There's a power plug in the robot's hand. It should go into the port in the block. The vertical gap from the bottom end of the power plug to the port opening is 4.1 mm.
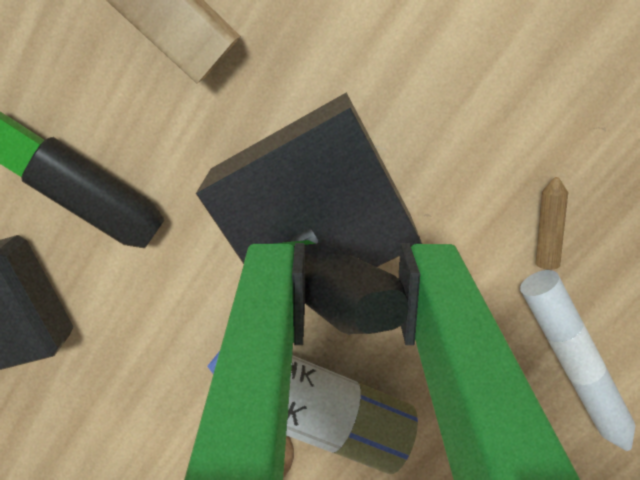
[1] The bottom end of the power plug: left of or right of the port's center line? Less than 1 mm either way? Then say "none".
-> left

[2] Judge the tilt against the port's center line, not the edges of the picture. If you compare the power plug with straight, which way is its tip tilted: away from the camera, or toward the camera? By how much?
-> Away from the camera, 16 degrees

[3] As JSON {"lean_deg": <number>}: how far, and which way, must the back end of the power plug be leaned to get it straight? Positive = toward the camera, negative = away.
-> {"lean_deg": -16}

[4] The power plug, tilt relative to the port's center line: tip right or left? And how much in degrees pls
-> left, 20°

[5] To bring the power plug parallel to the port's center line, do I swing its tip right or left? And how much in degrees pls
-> right, 20°

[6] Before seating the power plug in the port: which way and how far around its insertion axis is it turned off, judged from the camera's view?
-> clockwise 29°

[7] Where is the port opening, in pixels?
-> (297, 249)

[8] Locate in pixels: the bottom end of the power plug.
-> (288, 255)

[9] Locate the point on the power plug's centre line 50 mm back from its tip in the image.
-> (365, 301)

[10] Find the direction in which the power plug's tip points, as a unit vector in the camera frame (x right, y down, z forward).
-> [-0.36, -0.17, 0.92]

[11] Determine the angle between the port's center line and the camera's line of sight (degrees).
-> 25°

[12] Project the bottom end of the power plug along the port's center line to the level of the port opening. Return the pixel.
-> (288, 249)

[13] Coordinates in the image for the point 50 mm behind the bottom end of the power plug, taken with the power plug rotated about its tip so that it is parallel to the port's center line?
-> (275, 359)
